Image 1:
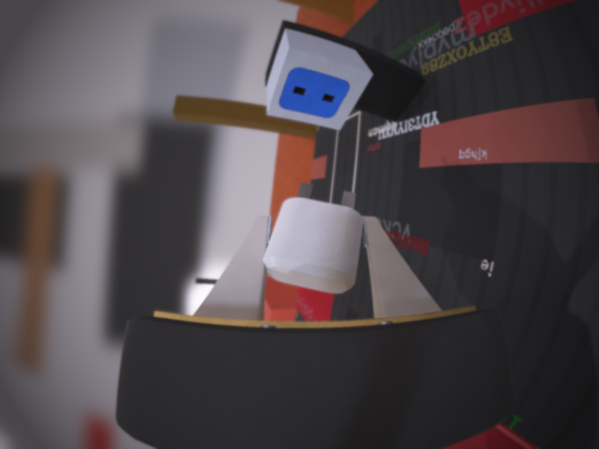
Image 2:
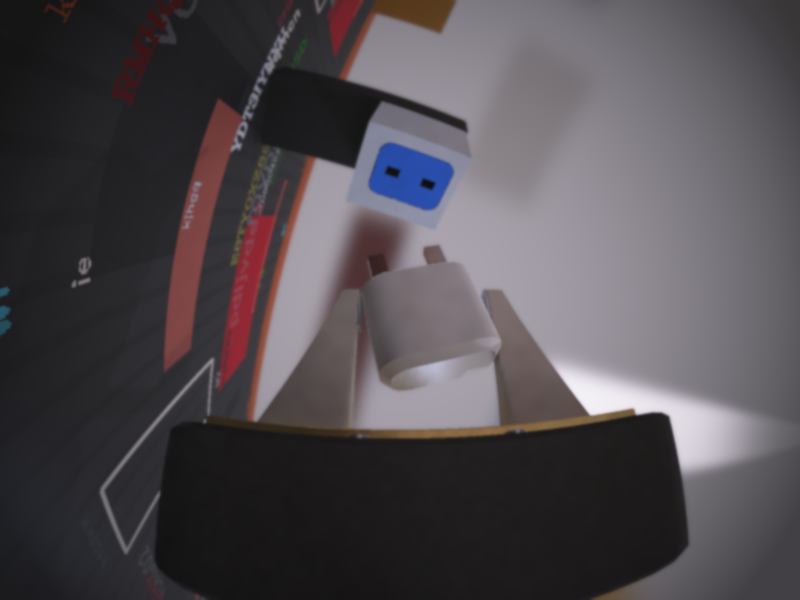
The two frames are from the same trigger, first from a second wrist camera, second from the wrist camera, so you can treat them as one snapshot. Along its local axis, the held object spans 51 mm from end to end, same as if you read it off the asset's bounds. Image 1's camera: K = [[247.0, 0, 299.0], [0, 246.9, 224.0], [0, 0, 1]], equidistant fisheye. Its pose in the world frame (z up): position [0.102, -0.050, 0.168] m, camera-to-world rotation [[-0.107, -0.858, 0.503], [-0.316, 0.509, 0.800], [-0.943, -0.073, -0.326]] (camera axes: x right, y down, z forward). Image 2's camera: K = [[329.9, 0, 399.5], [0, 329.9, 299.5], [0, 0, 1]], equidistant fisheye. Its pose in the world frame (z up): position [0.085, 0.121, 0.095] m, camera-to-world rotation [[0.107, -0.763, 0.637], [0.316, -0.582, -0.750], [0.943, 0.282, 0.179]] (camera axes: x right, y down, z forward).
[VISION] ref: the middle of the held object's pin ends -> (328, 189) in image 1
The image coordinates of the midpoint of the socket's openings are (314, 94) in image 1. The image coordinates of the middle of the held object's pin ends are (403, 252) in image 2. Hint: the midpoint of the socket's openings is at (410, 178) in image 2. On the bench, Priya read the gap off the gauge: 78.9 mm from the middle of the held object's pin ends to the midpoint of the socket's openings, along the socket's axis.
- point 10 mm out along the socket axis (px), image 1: (316, 101)
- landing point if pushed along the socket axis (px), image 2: (415, 165)
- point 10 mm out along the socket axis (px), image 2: (408, 185)
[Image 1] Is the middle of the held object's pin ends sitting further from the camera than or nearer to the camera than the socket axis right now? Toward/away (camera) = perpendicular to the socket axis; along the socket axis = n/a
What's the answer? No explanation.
further
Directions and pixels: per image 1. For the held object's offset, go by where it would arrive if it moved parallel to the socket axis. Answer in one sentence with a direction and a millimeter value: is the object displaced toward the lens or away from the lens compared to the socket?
It is displaced 7 mm away from the lens.
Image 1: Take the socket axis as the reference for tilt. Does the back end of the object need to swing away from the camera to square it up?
Yes
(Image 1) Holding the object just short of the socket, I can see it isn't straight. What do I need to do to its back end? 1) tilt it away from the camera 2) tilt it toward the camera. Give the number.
1
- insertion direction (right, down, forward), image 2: [0.10, -0.74, 0.66]
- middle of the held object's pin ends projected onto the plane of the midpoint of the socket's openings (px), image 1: (309, 103)
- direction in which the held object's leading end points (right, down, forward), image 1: [0.24, -0.81, 0.54]
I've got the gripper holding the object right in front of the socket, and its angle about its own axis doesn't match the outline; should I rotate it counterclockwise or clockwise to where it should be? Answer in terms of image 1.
Rotate it 18° clockwise.
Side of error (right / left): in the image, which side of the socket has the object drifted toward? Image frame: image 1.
Left
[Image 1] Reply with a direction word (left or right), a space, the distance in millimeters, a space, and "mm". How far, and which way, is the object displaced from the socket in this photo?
left 5 mm
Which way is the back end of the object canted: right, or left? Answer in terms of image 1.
It's canted left.
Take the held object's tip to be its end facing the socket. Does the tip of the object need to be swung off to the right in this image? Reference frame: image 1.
No.
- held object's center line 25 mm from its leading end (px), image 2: (421, 303)
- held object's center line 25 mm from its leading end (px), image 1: (319, 229)
